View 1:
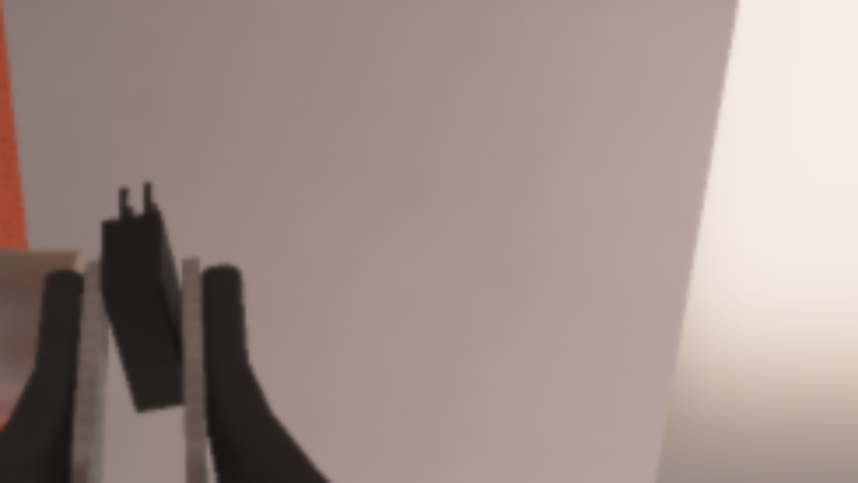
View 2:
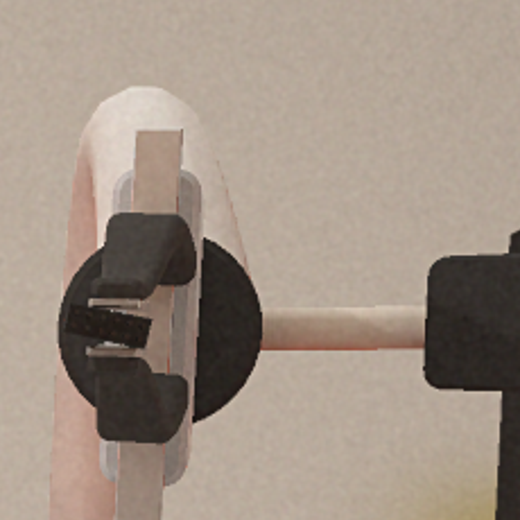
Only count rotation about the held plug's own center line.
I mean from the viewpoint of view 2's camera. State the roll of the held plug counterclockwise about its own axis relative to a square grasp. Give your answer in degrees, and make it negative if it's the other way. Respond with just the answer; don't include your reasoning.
-10
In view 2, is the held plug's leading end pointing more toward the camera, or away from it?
Toward
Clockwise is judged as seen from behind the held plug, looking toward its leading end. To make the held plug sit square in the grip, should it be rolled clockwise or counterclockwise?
Clockwise
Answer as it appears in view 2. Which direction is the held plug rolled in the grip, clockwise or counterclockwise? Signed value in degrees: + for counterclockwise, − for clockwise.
-10
